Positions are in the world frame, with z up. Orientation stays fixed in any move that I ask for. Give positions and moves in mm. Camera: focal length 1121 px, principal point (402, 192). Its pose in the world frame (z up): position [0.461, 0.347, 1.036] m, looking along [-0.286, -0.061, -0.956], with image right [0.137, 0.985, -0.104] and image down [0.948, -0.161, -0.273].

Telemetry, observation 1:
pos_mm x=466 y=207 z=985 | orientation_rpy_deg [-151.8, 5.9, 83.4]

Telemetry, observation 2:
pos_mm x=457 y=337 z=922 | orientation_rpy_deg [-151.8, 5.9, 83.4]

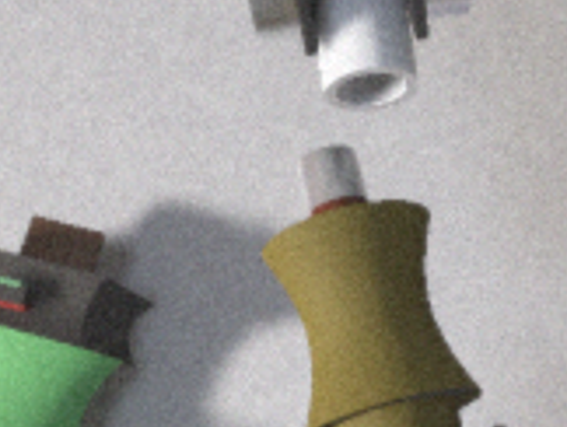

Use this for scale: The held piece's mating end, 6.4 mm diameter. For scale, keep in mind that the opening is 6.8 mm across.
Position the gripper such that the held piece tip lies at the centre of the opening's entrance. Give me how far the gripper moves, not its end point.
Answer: x=-5 y=6 z=5

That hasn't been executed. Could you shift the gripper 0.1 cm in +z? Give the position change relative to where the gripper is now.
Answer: x=0 y=0 z=1

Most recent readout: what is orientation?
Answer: [-151.8, 5.9, 83.4]

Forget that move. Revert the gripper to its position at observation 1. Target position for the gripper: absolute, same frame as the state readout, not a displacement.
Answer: x=466 y=207 z=985
